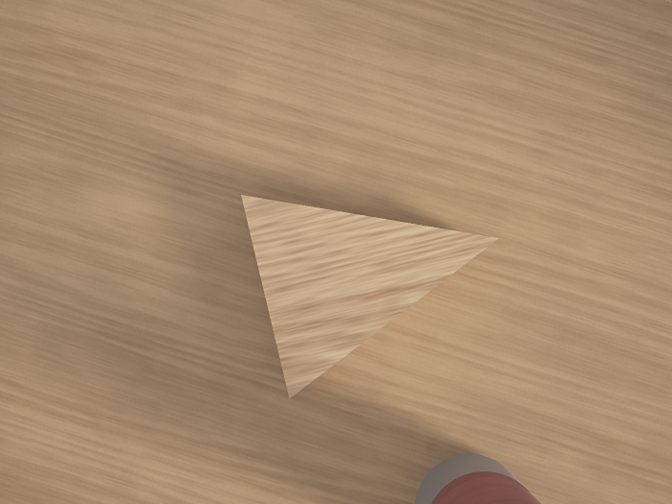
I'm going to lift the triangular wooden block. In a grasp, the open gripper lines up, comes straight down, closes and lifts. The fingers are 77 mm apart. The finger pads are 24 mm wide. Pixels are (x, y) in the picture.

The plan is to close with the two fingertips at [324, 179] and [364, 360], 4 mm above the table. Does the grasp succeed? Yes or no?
Yes
